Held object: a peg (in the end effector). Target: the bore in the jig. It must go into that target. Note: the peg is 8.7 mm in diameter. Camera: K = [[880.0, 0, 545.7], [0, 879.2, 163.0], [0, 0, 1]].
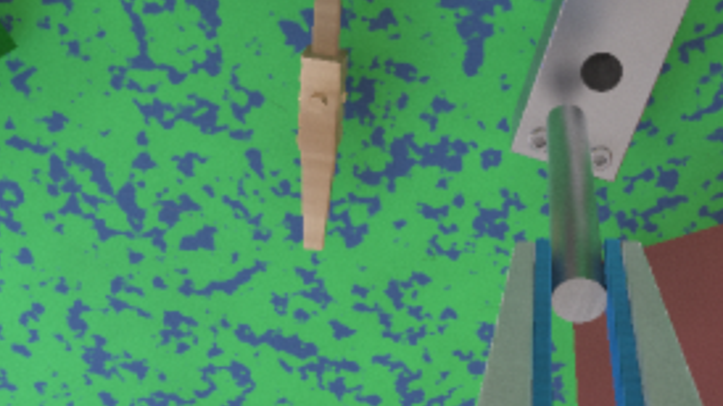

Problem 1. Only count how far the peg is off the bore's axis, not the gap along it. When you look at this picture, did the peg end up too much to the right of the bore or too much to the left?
left
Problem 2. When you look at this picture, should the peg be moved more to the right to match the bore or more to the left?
right
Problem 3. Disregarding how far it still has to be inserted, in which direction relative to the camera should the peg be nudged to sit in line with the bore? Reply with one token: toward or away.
toward
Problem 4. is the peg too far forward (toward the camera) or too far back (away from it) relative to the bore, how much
too far back, 5.9 mm
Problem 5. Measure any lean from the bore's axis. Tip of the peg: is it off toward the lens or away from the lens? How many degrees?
Toward the lens, 3.6°
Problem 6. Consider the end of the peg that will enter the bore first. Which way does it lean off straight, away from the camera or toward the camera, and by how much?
Toward the camera, 3.6°
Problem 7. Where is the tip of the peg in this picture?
(566, 122)
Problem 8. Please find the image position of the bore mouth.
(601, 72)
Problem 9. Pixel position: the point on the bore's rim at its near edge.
(599, 52)
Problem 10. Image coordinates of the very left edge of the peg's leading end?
(546, 124)
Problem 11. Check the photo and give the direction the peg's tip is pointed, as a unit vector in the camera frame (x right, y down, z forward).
[-0.01, -0.51, 0.86]
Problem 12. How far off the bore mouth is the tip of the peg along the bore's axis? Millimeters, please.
11.4 mm
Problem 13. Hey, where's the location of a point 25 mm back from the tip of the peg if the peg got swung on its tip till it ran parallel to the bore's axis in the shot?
(570, 177)
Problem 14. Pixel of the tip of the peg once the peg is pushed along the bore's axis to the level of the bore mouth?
(565, 101)
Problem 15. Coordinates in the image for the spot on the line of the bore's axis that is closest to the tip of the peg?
(605, 91)
